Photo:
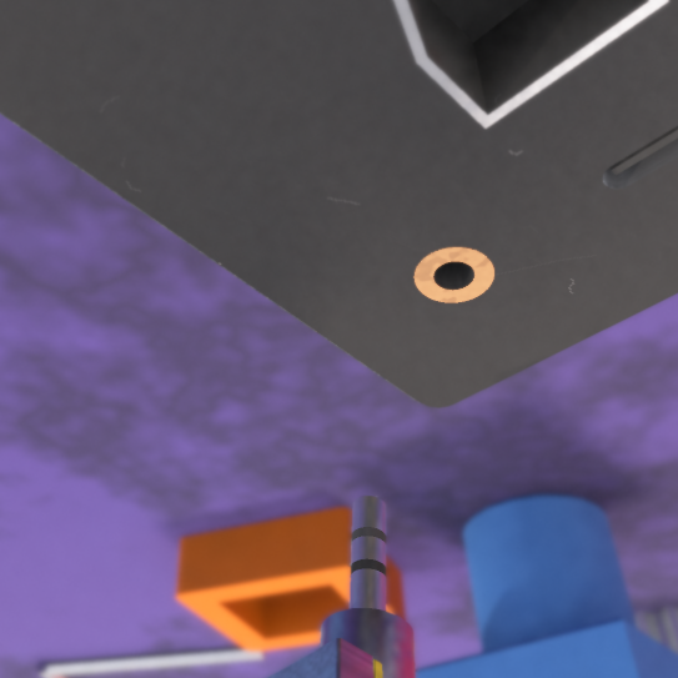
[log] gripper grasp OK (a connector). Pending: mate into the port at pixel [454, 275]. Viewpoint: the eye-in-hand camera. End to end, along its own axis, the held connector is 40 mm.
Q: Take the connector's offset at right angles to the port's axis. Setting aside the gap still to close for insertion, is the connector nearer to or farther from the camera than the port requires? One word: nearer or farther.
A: farther
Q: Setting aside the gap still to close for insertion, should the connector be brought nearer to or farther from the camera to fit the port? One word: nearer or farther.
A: nearer
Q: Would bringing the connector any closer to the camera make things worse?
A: No
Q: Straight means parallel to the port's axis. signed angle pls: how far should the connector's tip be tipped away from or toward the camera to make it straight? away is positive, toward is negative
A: -5.0°
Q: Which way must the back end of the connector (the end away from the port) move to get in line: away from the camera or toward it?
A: Away from the camera
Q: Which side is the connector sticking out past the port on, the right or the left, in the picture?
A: left
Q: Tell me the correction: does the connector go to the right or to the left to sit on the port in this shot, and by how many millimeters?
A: To the right, 10 millimeters
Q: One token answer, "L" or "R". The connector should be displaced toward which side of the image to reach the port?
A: R
